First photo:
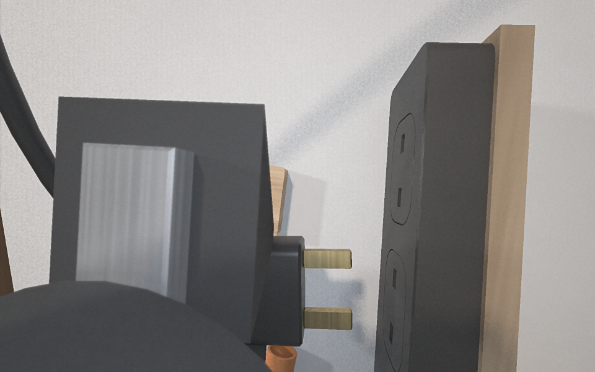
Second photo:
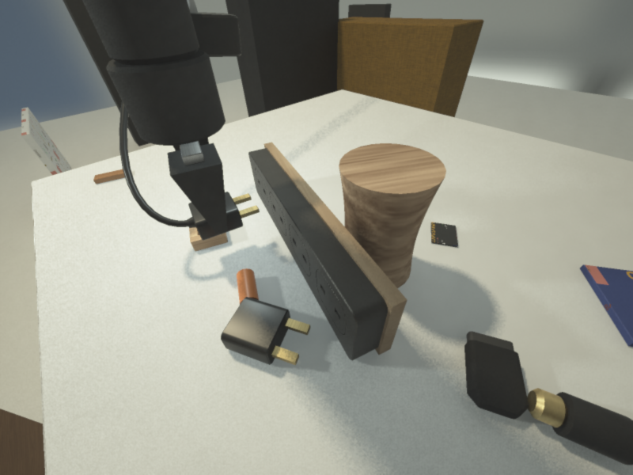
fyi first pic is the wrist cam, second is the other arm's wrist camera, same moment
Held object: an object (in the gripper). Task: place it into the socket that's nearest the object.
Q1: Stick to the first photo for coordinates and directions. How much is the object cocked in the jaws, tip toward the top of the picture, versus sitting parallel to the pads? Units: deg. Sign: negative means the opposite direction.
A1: +4
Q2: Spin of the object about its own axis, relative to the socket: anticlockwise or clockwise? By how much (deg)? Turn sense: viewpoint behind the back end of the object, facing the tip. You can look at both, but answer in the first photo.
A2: 2° clockwise
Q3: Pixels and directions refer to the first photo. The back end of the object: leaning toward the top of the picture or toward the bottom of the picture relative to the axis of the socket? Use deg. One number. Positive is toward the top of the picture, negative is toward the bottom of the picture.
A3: -4
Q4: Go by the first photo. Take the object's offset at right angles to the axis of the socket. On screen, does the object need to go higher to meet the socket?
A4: No
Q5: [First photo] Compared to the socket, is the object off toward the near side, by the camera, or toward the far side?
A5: Toward the near side, 15.9 mm.
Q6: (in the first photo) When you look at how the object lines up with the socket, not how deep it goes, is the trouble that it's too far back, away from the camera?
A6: No
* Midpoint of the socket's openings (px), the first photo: (392, 305)
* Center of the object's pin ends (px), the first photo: (351, 288)
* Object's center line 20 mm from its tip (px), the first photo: (297, 287)
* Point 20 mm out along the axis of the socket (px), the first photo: (343, 300)
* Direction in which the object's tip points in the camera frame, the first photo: [1.00, -0.01, -0.09]
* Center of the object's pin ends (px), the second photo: (254, 202)
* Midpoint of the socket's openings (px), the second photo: (277, 213)
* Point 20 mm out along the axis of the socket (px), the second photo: (257, 219)
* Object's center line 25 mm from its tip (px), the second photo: (227, 210)
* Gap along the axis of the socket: 18.2 mm
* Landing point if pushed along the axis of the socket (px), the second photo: (272, 197)
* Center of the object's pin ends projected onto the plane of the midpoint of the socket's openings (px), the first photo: (402, 293)
